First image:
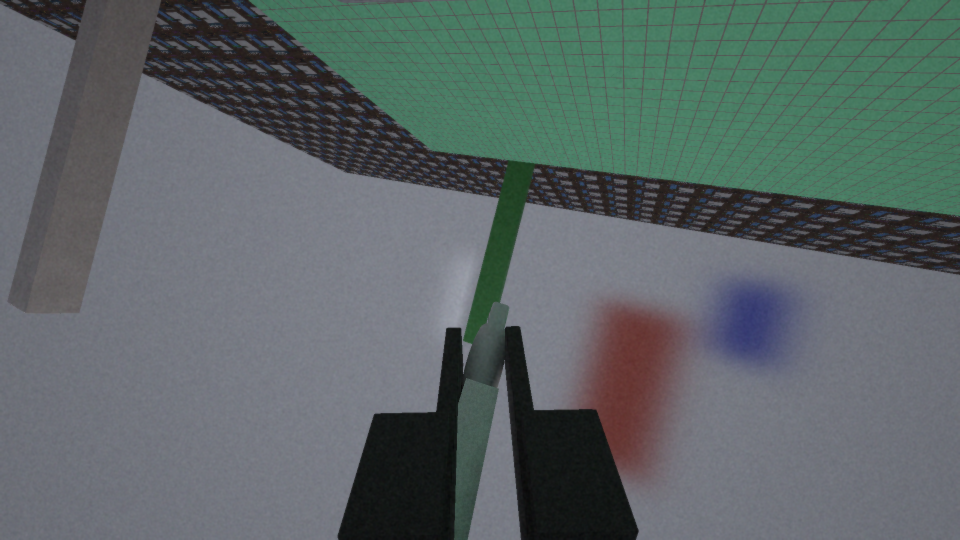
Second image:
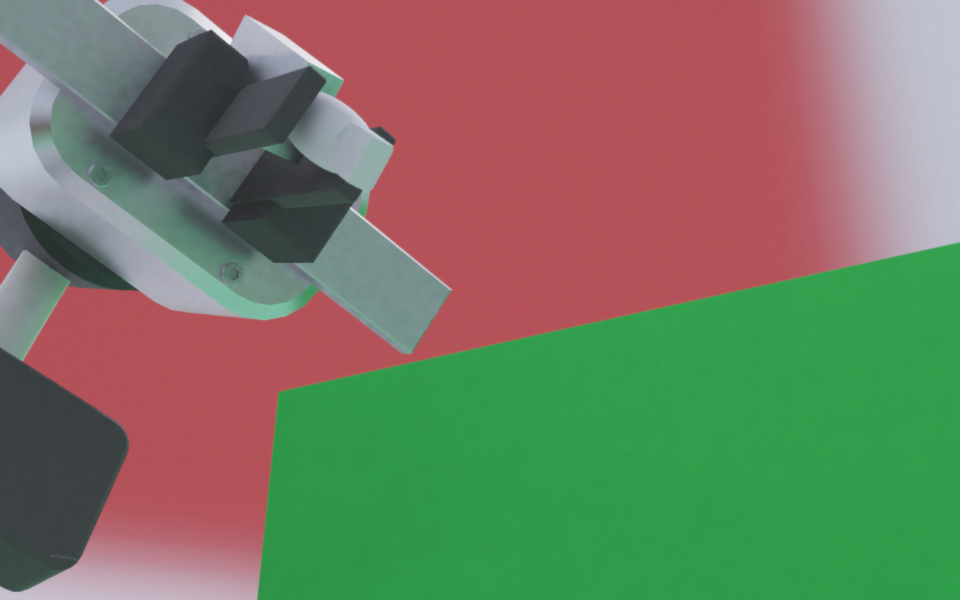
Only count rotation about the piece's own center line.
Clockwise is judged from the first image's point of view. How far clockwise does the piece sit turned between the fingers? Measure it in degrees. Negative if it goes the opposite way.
13
